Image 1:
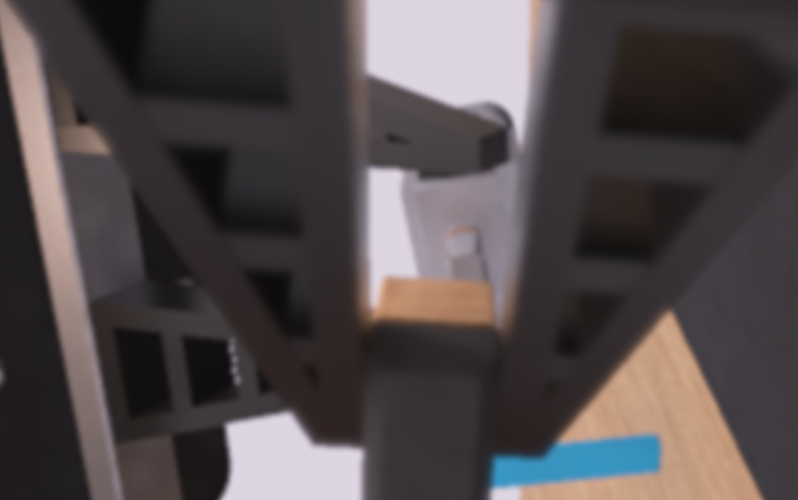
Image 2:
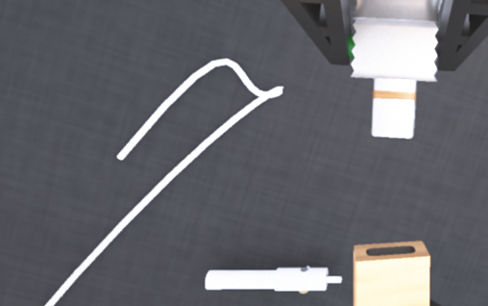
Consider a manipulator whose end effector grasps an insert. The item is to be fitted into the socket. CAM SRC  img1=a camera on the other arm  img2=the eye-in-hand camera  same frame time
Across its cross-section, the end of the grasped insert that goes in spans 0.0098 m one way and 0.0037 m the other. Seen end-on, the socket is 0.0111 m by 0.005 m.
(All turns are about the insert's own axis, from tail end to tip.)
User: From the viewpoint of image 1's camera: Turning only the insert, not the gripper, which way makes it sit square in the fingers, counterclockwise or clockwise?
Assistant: Clockwise
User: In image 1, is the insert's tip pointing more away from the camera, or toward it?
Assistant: Toward
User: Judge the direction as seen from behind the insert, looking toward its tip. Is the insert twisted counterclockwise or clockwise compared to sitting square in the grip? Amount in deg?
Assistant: 8° clockwise
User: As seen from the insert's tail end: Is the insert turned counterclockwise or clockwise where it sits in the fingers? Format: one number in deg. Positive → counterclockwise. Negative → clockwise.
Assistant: -8
